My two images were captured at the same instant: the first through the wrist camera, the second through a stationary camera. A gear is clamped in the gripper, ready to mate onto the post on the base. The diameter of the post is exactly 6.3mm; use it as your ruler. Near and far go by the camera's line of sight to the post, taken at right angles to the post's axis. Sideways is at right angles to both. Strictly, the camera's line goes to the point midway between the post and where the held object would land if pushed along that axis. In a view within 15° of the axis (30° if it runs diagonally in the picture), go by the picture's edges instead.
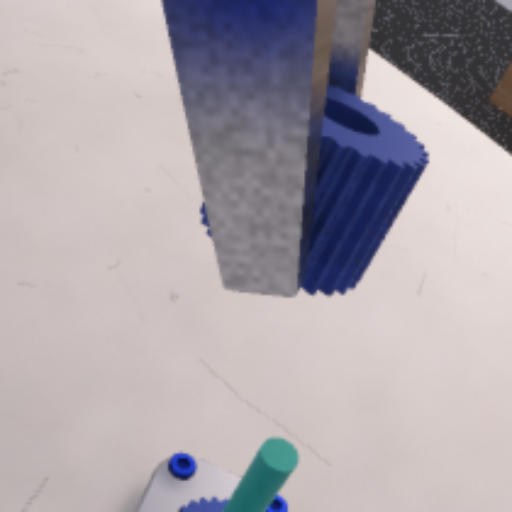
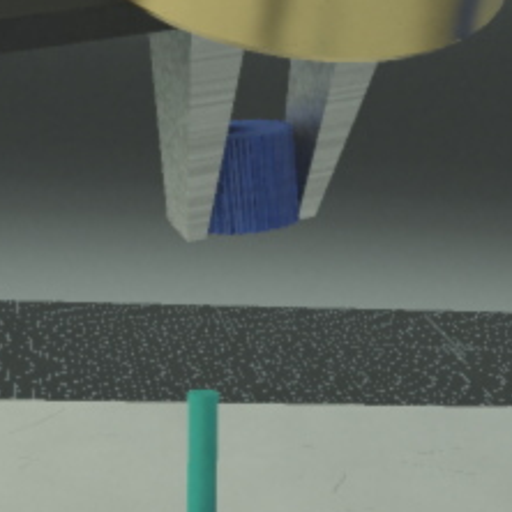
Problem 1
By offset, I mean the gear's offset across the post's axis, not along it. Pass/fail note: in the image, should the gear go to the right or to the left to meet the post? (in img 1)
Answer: To the right
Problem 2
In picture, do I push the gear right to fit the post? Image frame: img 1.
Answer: Yes
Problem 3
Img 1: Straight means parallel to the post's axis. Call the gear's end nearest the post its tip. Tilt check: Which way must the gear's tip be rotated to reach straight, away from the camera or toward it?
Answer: The tip must be rotated 7.7° away from the camera.
